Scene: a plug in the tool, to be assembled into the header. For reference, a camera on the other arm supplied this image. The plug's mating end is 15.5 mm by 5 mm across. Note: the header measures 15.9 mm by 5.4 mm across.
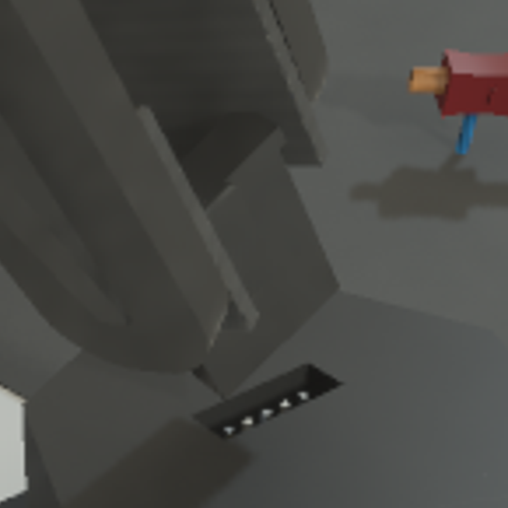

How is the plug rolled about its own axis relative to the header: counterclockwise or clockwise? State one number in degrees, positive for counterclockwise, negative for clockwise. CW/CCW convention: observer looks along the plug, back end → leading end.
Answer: -3
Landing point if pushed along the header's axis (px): (262, 387)
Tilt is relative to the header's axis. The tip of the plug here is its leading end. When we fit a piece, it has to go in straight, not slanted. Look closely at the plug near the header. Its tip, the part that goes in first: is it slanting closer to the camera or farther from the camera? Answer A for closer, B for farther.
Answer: B
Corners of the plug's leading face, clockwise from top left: (195, 377), (308, 268), (341, 290), (226, 401)
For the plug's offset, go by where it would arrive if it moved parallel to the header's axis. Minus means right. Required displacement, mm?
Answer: -0.7 mm
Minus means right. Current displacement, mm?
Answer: 0.7 mm
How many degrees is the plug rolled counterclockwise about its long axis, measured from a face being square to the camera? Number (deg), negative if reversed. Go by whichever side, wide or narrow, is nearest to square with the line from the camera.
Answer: +19
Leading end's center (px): (267, 334)
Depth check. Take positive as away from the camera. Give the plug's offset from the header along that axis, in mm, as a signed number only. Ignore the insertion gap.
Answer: +2.2
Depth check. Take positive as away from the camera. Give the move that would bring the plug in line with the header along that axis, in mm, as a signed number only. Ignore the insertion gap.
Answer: -2.2
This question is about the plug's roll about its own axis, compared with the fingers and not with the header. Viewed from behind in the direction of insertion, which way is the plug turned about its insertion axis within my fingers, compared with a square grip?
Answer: Clockwise
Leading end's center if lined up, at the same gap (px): (272, 346)
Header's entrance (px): (267, 400)
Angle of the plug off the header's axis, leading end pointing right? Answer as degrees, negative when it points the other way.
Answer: +21
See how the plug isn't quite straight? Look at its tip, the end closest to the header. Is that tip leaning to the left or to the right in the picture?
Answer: Right
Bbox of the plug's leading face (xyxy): [195, 268, 341, 401]
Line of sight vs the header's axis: 57°
